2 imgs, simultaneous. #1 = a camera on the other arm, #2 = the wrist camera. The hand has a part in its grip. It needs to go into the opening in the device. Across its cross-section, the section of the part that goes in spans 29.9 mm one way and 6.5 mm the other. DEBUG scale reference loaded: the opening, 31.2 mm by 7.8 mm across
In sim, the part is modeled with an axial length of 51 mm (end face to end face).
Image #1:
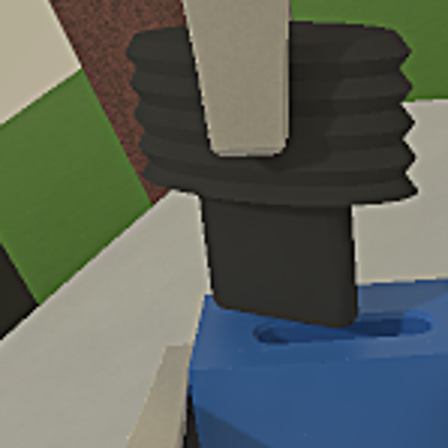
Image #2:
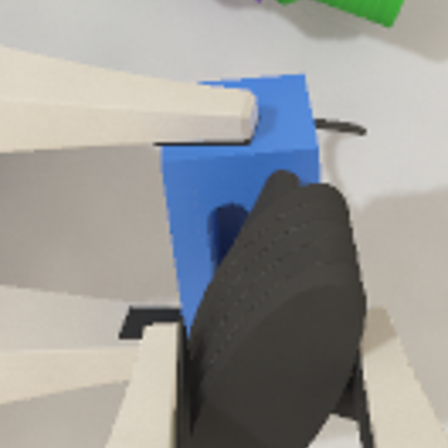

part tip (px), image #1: [283, 310]
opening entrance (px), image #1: [344, 326]
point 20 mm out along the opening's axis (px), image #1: [337, 222]
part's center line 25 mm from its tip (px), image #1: [270, 181]
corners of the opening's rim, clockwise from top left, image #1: [260, 322], [427, 311], [432, 330], [258, 342]
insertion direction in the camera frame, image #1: [0.07, 0.91, 0.40]
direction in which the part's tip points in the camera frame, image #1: [0.08, 0.91, 0.41]
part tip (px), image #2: [258, 229]
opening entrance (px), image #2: [236, 272]
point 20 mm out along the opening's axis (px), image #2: [240, 334]
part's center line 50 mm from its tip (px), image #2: [268, 400]
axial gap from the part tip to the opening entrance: 0.16 cm
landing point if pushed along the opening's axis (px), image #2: [257, 225]
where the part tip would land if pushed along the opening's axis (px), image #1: [284, 318]
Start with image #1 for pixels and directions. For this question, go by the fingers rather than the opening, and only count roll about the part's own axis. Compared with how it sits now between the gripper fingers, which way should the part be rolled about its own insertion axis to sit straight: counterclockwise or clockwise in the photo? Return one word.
counterclockwise
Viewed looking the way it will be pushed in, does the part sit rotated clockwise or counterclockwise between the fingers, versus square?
clockwise
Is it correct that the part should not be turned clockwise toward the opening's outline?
Yes
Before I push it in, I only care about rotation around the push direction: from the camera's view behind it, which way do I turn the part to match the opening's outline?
Counterclockwise
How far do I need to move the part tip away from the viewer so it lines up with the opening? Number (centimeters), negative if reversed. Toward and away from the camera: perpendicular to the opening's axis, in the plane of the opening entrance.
-0.54
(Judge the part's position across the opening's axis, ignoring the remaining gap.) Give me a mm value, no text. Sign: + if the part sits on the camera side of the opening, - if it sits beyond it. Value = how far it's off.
-5.4
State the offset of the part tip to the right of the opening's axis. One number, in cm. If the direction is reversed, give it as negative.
-1.07
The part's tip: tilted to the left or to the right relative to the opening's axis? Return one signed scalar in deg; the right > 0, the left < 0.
0.3
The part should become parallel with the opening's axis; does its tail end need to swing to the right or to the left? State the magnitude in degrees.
right, 0.3°
